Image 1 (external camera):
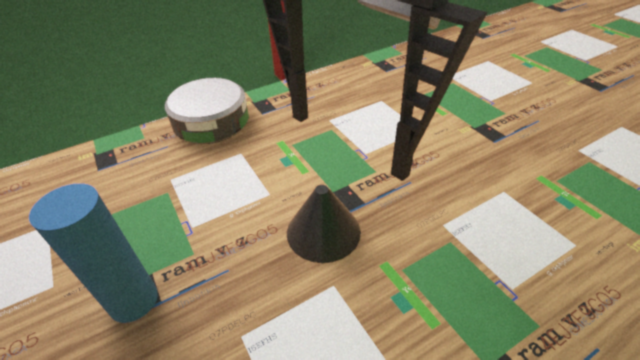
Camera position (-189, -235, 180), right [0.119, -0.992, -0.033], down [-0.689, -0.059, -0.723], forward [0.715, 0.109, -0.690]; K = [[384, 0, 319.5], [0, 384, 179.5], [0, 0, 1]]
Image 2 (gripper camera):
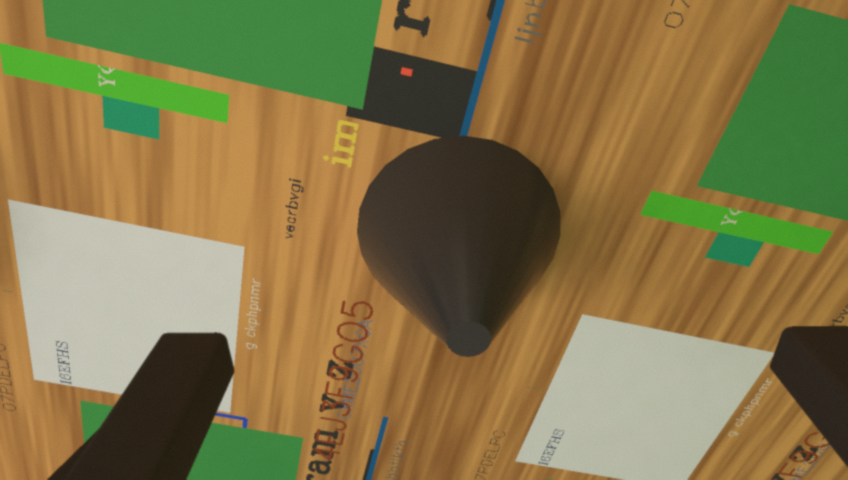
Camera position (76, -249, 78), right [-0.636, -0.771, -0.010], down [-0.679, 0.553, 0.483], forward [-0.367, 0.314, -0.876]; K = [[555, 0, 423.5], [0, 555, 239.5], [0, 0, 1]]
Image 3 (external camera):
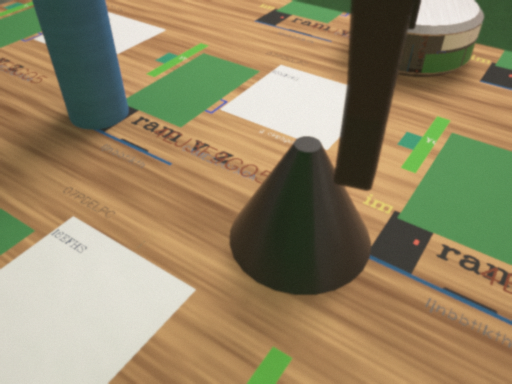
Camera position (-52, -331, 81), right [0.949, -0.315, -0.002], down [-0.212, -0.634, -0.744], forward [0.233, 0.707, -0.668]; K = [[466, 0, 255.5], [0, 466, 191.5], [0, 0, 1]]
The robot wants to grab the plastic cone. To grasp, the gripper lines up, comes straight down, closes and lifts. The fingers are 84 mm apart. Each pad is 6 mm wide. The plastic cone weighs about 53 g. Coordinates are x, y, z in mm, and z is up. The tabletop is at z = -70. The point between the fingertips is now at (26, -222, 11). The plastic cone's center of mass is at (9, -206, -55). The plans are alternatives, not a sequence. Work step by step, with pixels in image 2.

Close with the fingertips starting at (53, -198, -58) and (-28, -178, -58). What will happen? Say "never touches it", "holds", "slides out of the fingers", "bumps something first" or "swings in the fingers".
Open fingertips: (333, 157) and (465, 378)
Their height above the table: 12 mm
Way in: clear.
The fingers overlap it by 18 mm from their tips.
They meet a corner or a slope.
That's too steep for friction to hold.
Answer: slides out of the fingers

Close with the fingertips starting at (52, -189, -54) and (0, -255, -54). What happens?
Open fingertips: (310, 187) and (636, 182)
Their height above the table: 16 mm
Way in: clear.
The fingers overlap it by 5 mm from their tips.
They only catch its edge, so the first finger pushes it aside.
Answer: A finger catches its edge, and pushes it aside.

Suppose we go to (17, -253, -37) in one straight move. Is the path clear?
Path of the gripper's tip: (500, 350) to (617, 160)
Height above the table: 81 mm to 33 mm
Nothing is in the way.
Answer: Yes.

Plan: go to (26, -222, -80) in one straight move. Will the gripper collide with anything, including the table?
Path of the gripper's tip: (500, 350) to (466, 150)
Height above the table: 81 mm to -10 mm
After 81 mm, a finger hits the table at (654, 147).
Answer: Yes
